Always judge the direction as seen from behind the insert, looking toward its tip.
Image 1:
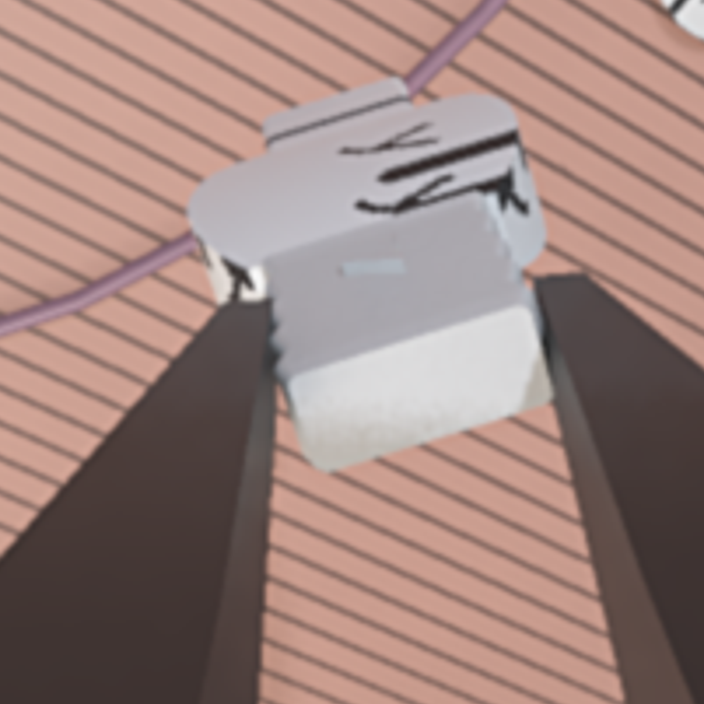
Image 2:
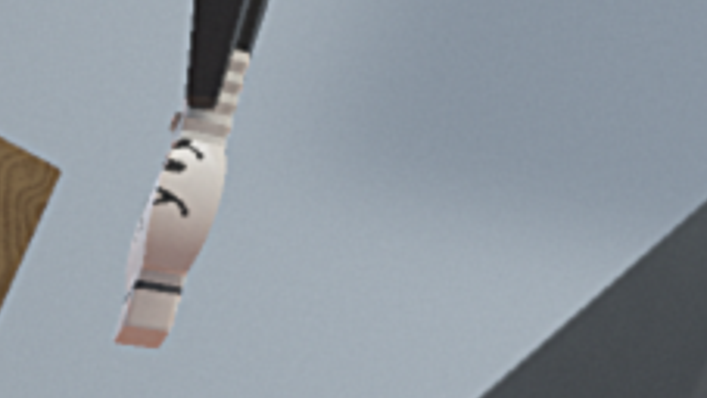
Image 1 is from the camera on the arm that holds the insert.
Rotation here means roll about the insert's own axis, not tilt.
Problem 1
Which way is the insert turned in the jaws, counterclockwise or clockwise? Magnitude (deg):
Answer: Counterclockwise, 11°
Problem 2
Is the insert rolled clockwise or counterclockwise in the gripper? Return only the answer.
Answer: Counterclockwise
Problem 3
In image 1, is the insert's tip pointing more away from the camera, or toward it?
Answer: Away
